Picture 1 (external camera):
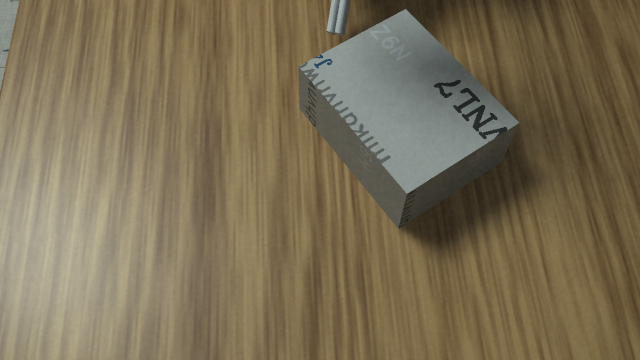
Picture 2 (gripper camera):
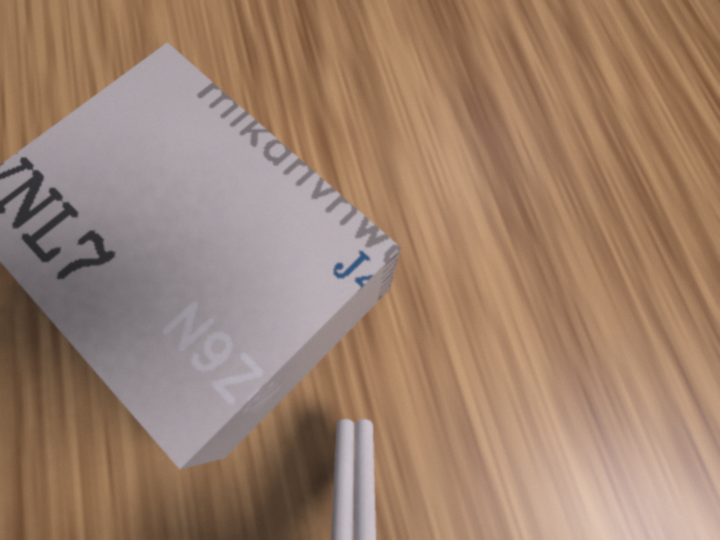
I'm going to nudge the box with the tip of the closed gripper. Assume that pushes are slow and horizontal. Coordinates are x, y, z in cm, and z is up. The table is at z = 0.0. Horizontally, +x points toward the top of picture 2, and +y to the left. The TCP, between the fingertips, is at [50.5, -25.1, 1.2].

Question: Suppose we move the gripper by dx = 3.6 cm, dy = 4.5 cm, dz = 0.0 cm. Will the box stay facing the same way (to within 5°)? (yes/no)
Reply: no

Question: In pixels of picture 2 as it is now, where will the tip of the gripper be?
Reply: [184, 297]
